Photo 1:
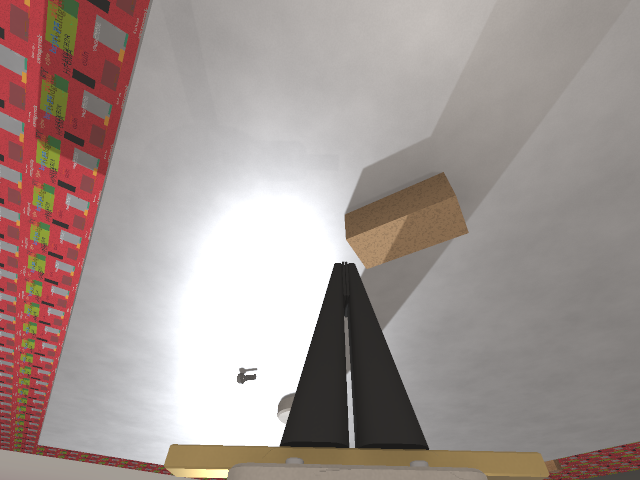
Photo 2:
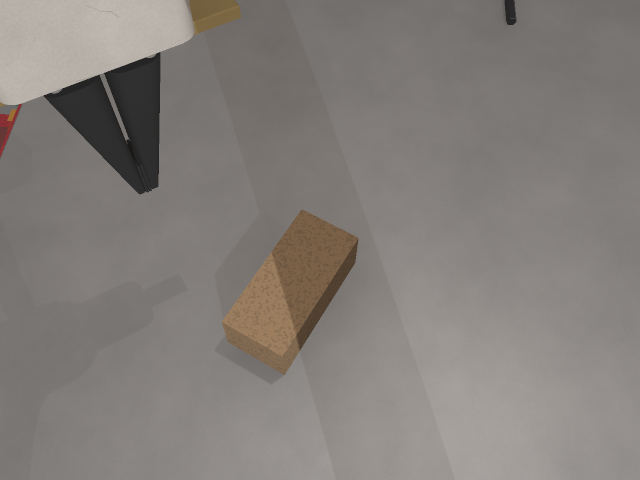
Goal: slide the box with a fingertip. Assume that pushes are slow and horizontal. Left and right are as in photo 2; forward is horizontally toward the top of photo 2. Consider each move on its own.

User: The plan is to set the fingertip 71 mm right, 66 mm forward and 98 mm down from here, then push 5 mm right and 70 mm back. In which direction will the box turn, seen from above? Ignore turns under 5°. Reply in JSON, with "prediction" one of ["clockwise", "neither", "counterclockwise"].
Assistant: {"prediction": "clockwise"}

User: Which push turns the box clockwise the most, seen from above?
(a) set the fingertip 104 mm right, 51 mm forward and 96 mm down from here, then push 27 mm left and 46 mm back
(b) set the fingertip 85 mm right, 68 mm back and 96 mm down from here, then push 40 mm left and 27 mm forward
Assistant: (b)

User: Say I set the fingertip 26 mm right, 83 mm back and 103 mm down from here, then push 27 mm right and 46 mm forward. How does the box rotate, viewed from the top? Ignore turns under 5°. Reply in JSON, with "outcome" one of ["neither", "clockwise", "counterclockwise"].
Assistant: {"outcome": "neither"}

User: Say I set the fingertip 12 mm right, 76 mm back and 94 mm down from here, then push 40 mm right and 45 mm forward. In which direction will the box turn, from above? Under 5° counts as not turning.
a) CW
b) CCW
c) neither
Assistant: c

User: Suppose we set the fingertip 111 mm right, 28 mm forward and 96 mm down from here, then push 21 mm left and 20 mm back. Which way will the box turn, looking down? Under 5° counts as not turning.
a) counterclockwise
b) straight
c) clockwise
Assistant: b
